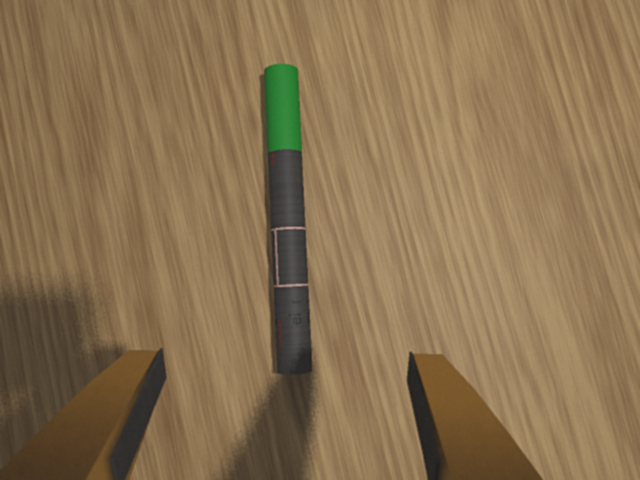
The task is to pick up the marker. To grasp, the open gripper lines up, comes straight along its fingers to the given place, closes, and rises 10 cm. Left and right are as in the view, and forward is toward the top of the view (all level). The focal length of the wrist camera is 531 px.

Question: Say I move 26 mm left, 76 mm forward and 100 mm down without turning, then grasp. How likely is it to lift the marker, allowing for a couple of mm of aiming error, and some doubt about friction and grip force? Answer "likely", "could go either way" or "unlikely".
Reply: could go either way
